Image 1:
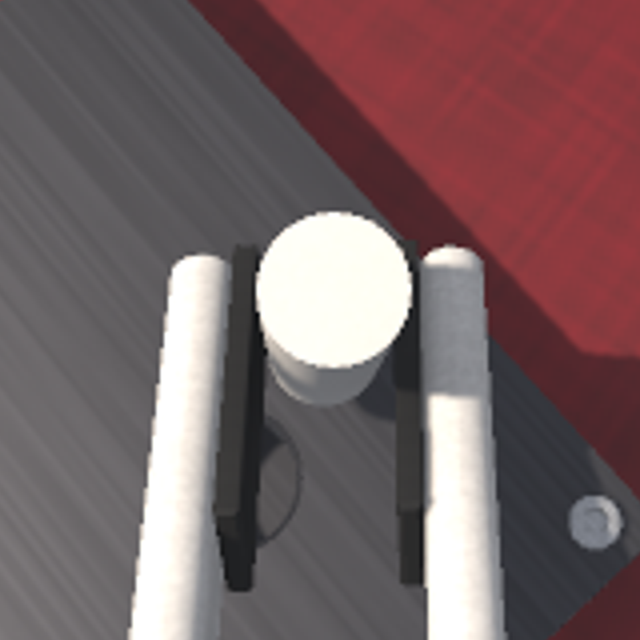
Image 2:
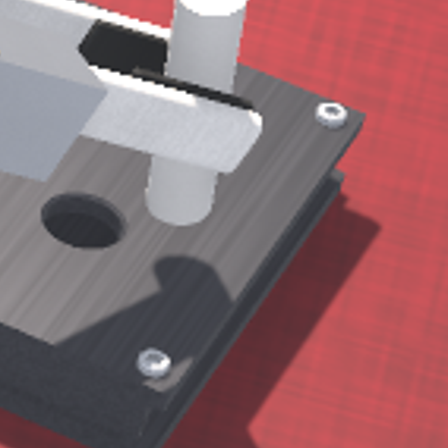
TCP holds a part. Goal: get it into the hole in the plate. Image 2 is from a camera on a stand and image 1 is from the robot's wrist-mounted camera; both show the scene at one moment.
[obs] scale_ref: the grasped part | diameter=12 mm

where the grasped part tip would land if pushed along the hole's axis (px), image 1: [328, 373]
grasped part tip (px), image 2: [178, 201]
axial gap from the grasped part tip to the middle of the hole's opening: 11 mm
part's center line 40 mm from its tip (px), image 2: [204, 42]
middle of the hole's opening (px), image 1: [227, 479]
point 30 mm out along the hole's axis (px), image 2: [117, 95]
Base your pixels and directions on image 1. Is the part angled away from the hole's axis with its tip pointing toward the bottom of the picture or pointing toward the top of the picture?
up
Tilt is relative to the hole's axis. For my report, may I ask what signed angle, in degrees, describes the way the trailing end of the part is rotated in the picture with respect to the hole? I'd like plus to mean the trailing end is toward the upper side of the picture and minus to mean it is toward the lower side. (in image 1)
-9°
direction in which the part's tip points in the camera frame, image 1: [-0.08, 0.24, 0.97]
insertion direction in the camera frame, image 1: [-0.03, 0.39, 0.92]
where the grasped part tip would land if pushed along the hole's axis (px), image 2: [165, 248]
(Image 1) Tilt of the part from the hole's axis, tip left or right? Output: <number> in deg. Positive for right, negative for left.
-3
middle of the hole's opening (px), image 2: [83, 220]
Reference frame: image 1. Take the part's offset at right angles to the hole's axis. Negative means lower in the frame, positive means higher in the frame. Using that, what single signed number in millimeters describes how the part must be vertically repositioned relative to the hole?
-12 mm
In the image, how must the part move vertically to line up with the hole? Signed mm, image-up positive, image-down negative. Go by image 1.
-12 mm
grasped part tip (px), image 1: [324, 348]
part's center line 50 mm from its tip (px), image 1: [333, 291]
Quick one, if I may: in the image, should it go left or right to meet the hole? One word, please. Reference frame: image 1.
left
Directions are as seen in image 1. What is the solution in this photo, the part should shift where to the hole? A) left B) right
A
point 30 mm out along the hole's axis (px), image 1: [199, 425]
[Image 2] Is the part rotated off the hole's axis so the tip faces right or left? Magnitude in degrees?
right, 5°
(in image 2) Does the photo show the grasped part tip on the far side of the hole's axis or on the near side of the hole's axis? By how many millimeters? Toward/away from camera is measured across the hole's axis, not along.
near side, 2 mm
